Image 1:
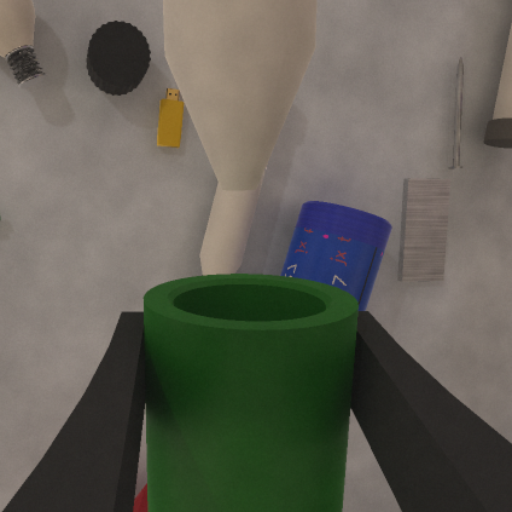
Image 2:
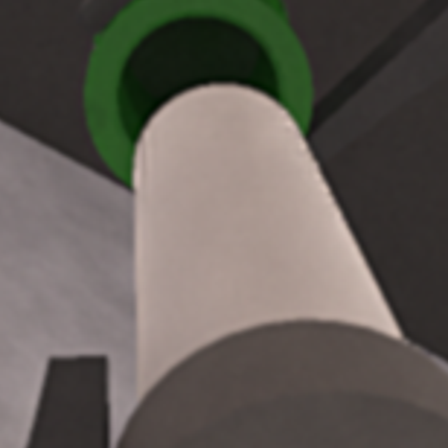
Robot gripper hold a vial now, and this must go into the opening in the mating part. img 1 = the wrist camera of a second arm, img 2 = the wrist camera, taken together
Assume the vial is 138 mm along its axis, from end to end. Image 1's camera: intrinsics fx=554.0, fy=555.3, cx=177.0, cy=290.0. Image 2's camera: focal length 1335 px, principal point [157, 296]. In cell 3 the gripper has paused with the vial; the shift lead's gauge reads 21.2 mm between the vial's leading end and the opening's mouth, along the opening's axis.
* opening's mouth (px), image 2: [198, 99]
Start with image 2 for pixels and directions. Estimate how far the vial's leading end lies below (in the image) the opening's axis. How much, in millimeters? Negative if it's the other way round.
1.5
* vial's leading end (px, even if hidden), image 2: [211, 133]
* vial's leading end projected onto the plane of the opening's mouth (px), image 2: [208, 107]
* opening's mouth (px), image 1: [248, 296]
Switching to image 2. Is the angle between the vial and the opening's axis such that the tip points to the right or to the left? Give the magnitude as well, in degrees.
left, 2°
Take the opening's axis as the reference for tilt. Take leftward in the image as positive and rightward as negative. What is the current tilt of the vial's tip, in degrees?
2°
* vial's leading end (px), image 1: [239, 188]
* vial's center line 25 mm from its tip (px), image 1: [238, 46]
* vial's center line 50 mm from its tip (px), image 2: [233, 222]
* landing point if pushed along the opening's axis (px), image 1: [236, 297]
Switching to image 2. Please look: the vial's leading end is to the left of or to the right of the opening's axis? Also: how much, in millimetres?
right, 1.9 mm
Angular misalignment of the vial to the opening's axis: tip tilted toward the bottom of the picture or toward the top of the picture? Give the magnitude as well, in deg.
0°
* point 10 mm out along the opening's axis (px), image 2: [199, 110]
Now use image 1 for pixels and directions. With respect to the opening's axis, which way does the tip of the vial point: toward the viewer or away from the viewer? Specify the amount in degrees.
away, 1°
